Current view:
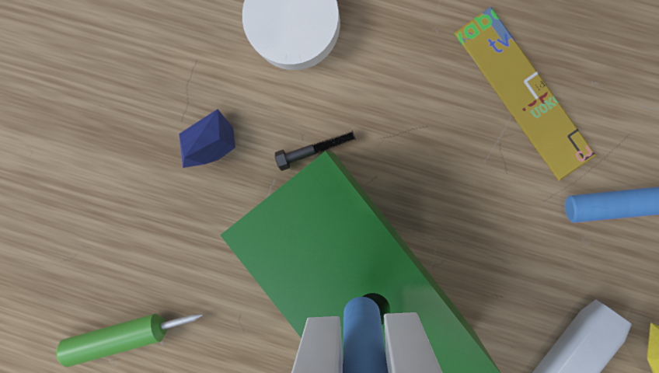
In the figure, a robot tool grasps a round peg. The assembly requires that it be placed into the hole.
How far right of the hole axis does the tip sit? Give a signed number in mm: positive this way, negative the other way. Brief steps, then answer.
Tip at (361, 312), hole at (372, 310)
Gap along the axis ≈ 11.4 mm
Pushed straight in, it lands at (362, 300)
Its miss has a component of 10.8 px left
Scale that way ≈ 3.55 px/mm
Offset = 10.8 / 3.55 = 3.0 mm
So: -3.0
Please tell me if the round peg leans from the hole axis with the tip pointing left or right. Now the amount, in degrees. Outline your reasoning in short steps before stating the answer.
Tip at (361, 312)
20 mm back along its center line: (364, 351)
If it were straight, that would be at (360, 339)
The difference has a component of 3.0 px right
At about 4.5 px/mm, that's 3.0 / 4.5 = 0.7 mm
Its rear end leans asin(0.7 / 20) = 2° that way, so its tip points left
So: Left, 2°
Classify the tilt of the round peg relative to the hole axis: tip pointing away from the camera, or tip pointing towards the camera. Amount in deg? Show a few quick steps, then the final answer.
If it were straight, the round peg would be seen about 17° from end-on
It's seen about 25° from end-on
Its rear end leans 25 - 17 = 8° away from the camera, so its tip points towards the camera
So: Towards, 8°
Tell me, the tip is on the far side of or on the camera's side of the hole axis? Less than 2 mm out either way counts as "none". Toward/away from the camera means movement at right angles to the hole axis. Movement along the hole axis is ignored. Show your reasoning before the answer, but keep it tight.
Tip at (361, 312), hole at (372, 310)
Gap along the axis ≈ 11.4 mm
Pushed straight in, it lands at (362, 300)
Its miss has a component of 9.6 px towards the camera
Scale that way ≈ 3.49 px/mm
Offset = 9.6 / 3.49 = 2.8 mm
So: Camera's side
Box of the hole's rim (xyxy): [355, 292, 390, 327]
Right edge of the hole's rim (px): (390, 310)
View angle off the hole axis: 17°
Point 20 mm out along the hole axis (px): (374, 334)
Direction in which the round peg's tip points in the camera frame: [0.03, -0.20, 0.98]
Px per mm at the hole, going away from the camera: 3.5
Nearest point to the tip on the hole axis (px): (373, 322)
